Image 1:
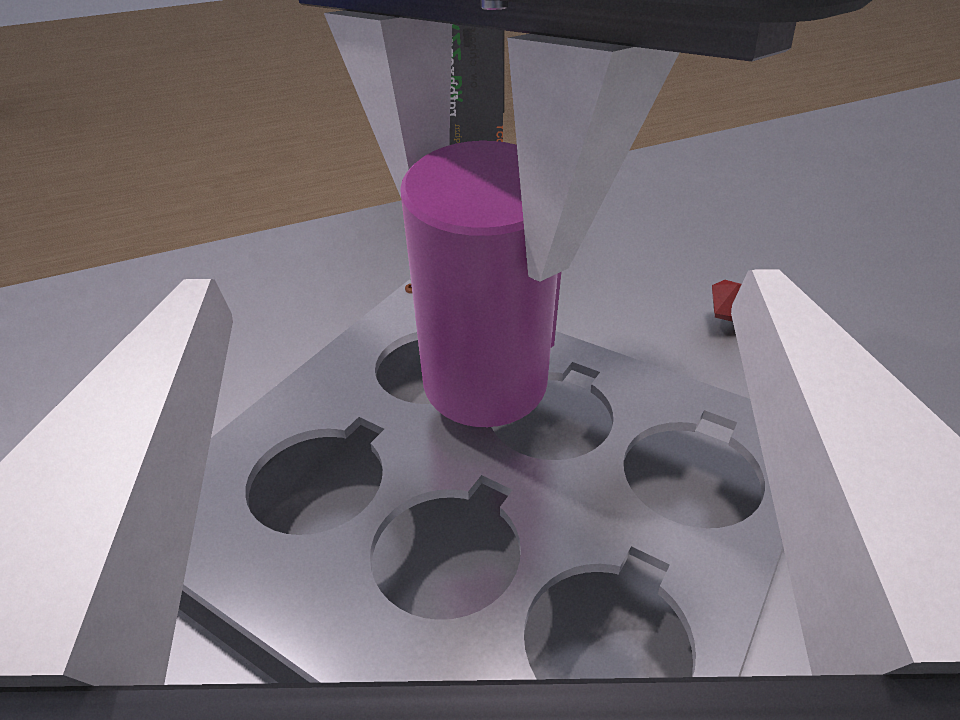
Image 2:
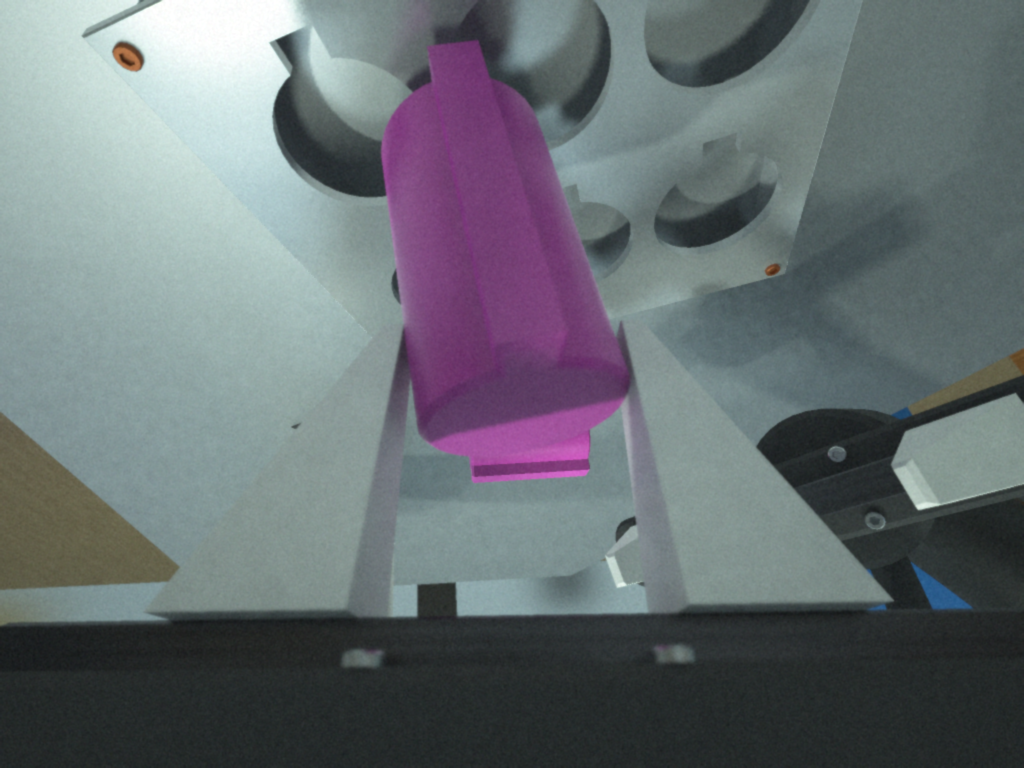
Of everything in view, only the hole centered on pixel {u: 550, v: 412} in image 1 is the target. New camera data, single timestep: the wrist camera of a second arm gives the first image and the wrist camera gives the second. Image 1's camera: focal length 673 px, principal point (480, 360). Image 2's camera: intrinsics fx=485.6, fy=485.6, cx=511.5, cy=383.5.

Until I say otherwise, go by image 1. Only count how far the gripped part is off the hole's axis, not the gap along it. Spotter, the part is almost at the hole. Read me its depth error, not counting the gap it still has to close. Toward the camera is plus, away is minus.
-4 mm
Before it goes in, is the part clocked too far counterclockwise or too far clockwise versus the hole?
clockwise
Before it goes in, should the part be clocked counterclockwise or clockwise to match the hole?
counterclockwise
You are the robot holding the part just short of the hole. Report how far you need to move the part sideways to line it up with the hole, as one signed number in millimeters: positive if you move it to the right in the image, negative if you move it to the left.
+20 mm
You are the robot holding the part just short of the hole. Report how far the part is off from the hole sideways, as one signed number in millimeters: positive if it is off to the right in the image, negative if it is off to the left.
-20 mm
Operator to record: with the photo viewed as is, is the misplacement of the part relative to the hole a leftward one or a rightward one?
Leftward
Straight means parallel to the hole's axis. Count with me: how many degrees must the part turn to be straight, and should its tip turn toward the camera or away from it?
7 degrees, toward the camera.
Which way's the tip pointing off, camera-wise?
Away from the camera.
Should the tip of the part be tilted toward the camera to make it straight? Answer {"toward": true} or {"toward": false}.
{"toward": true}
